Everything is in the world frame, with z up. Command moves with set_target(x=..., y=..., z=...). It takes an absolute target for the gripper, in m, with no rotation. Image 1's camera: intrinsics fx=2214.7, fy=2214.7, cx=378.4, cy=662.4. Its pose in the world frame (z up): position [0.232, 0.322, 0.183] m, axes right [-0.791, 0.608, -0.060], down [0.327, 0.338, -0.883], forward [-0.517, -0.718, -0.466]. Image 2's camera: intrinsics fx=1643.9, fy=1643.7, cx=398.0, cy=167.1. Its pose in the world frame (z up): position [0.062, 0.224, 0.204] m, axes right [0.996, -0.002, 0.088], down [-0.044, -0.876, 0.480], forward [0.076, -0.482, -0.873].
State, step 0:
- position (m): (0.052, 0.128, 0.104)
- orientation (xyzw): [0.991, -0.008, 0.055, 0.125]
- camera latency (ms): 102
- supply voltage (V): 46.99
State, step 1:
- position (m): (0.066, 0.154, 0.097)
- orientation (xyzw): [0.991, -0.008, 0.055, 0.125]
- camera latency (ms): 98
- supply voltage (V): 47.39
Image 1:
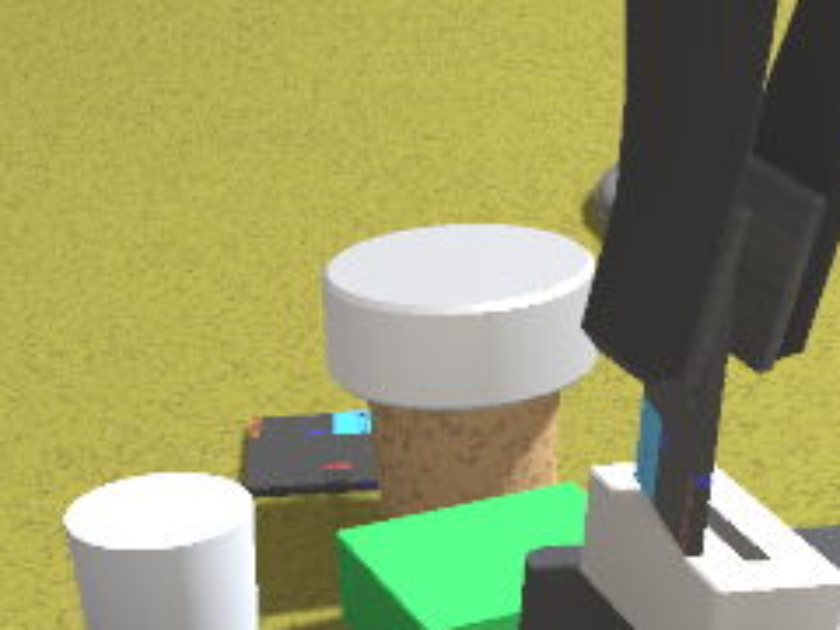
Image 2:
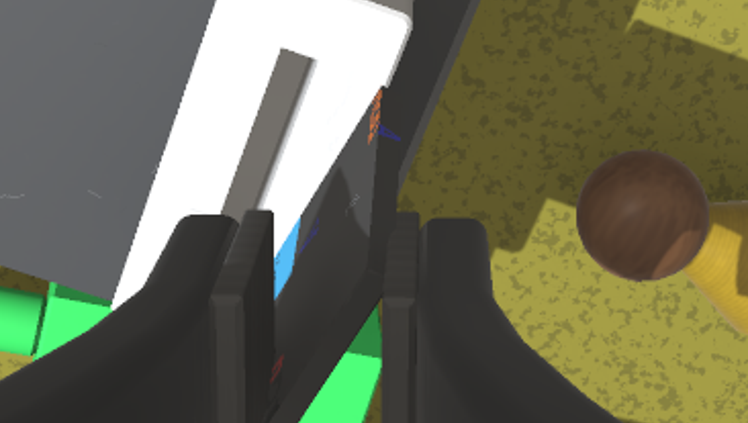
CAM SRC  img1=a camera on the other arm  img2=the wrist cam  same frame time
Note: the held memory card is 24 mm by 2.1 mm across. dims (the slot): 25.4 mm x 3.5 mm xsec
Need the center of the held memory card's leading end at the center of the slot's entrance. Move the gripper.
set_target(x=0.060, y=0.155, z=0.095)
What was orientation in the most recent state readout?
[0.991, -0.008, 0.055, 0.125]
